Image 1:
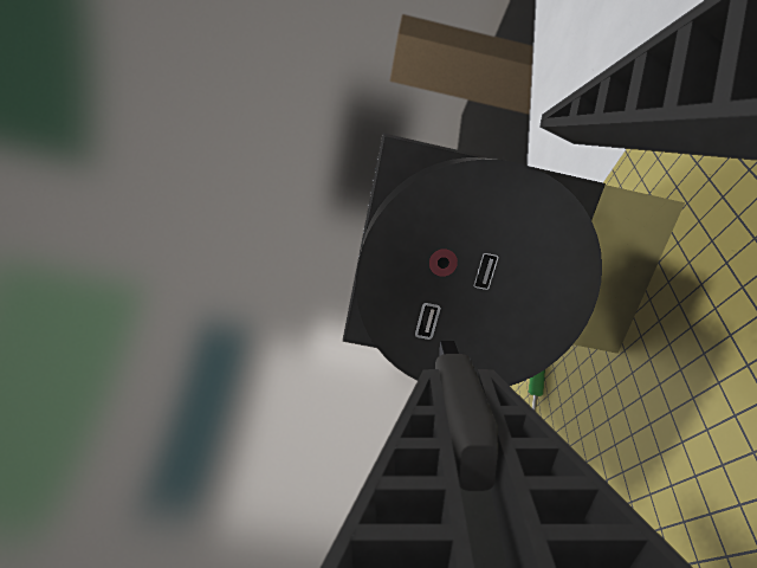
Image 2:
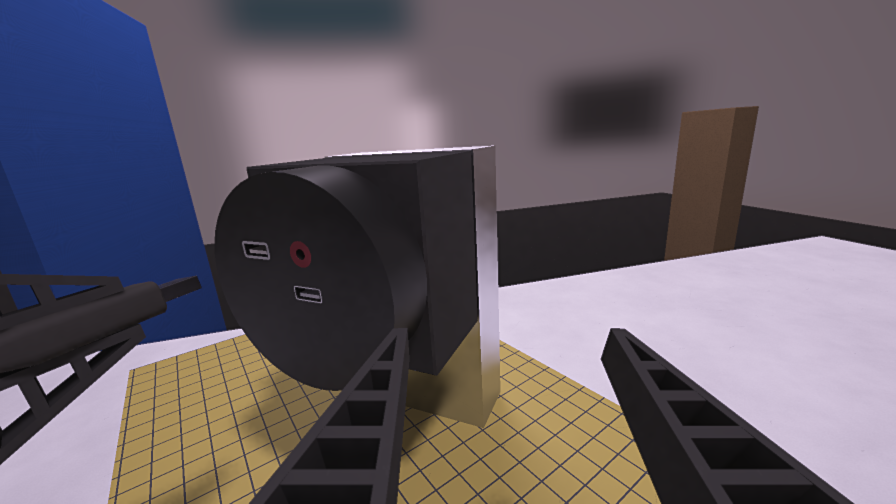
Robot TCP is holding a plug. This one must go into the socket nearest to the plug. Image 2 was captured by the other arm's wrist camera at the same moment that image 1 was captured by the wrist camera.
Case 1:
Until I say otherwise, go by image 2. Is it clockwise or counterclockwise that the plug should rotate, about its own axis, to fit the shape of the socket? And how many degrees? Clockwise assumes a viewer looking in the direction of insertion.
12 deg clockwise
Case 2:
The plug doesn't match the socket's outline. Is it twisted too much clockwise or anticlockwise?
anticlockwise
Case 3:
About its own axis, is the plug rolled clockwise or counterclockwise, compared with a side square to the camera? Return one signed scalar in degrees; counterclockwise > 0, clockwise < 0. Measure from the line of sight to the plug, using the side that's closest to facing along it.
-6
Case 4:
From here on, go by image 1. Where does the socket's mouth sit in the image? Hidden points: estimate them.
[427, 321]
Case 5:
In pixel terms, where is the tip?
[446, 357]
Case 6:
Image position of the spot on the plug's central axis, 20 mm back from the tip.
[456, 394]
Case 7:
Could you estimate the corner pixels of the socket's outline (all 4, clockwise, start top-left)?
[425, 305], [438, 307], [429, 337], [417, 334]
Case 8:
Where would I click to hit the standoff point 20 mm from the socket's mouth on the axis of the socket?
[433, 346]
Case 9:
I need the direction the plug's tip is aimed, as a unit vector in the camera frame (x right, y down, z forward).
[0.00, -0.33, 0.95]
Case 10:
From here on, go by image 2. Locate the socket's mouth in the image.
[256, 250]
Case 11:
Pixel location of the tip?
[189, 283]
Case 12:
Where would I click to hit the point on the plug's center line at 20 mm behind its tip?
[120, 308]
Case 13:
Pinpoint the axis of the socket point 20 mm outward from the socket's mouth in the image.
[207, 267]
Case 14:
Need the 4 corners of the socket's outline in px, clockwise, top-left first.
[243, 243], [265, 245], [268, 257], [246, 255]
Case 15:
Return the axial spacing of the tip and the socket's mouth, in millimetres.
27.1
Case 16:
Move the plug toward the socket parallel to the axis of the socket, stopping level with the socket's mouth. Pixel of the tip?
[258, 258]
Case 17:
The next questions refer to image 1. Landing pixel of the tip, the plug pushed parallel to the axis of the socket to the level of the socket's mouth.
[436, 322]
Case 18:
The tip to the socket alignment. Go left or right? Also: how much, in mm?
3.0 mm left
